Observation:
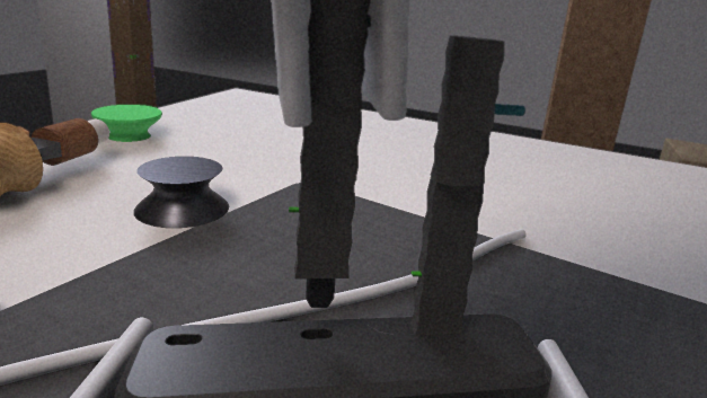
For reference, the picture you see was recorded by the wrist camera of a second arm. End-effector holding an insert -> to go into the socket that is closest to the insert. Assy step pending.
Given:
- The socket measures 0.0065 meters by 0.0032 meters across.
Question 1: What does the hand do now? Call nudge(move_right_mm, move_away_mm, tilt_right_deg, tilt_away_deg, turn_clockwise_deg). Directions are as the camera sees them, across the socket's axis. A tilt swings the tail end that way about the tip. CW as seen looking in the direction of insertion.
nudge(-0.1, 0.0, 0, 0, 0)
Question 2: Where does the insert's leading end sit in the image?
(319,305)
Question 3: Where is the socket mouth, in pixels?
(317,333)
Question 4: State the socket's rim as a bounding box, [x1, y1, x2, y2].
[301, 328, 332, 338]
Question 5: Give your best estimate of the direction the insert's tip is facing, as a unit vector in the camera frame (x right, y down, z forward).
[-0.10, 0.95, 0.29]
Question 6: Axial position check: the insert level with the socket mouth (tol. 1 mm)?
no
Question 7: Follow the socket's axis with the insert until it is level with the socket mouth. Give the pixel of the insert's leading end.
(317,333)
